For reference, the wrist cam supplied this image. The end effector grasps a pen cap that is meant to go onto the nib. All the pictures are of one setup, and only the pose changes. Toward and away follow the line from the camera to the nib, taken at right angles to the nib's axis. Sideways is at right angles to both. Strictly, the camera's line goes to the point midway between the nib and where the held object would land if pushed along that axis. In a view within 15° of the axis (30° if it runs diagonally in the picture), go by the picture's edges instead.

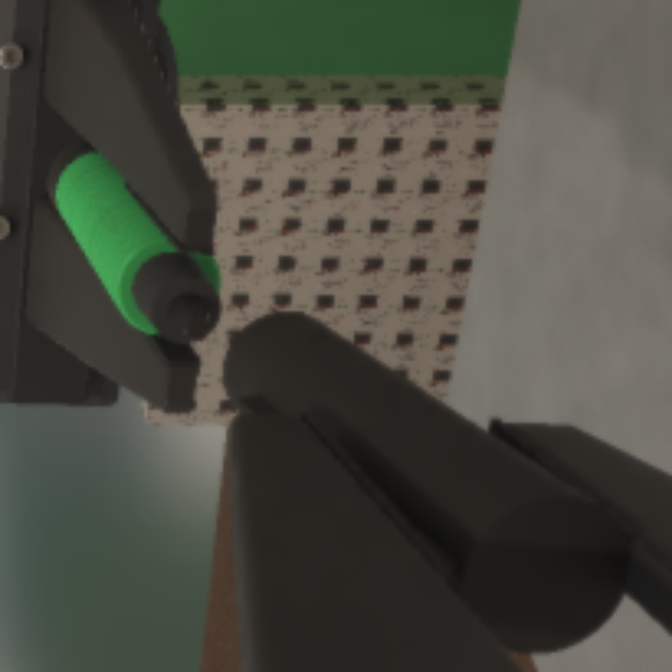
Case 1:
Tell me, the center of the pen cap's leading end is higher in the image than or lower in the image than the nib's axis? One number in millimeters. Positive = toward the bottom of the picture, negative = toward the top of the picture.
-1
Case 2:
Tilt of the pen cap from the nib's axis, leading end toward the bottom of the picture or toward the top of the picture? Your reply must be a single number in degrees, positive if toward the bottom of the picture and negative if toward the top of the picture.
3.2
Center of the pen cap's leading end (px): [279, 367]

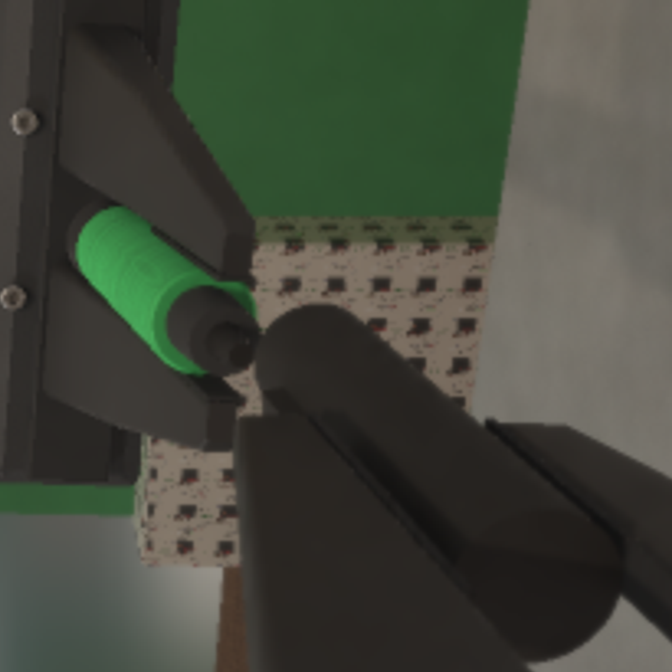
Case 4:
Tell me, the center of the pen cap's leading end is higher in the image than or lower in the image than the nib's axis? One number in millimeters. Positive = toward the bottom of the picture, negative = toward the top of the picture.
-1
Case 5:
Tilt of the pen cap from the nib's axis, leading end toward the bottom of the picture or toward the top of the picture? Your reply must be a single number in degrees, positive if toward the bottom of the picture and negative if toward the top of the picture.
-4.4
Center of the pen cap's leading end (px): [312, 359]

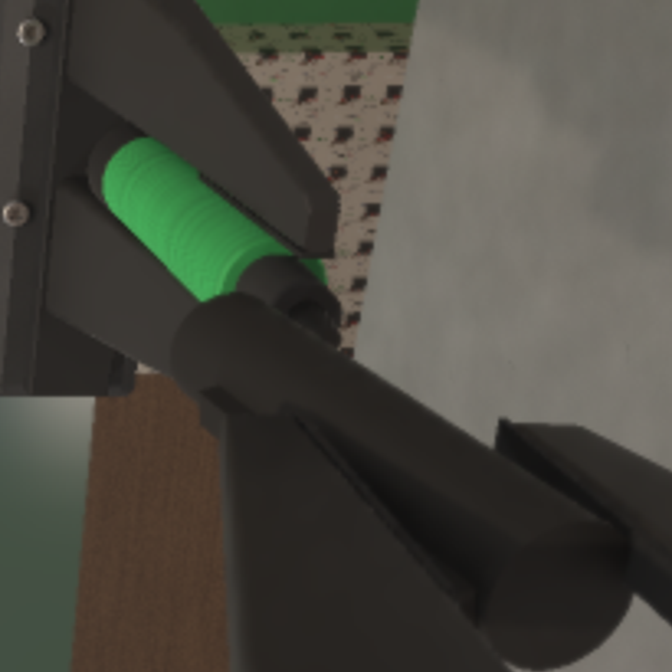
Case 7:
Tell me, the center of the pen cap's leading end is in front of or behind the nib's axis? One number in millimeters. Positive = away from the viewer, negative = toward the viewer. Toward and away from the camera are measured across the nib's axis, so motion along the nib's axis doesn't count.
-9
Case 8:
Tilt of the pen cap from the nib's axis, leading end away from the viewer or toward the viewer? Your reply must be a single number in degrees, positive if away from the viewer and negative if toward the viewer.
-6.2
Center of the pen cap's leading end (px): [224, 347]

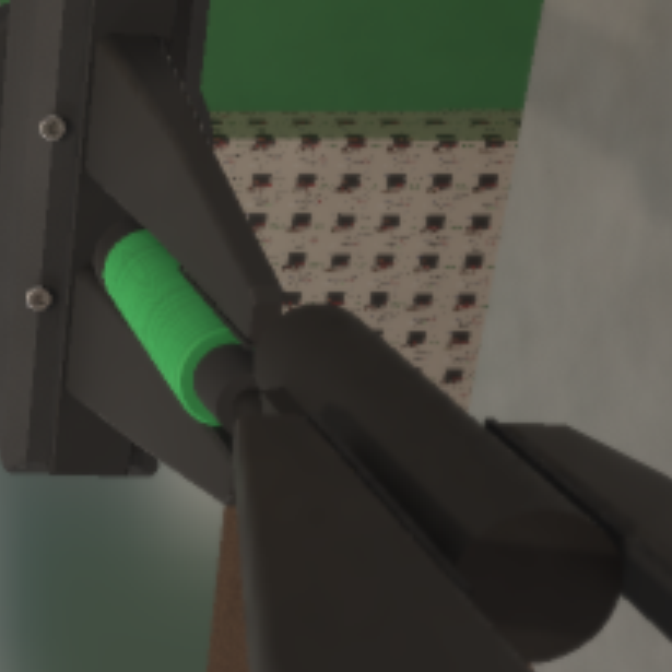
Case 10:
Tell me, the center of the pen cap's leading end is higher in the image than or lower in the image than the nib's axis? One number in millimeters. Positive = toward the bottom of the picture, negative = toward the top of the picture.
-12
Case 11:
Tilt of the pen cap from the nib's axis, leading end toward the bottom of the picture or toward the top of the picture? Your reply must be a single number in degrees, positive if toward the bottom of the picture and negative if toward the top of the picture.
0.0
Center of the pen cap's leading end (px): [312, 358]
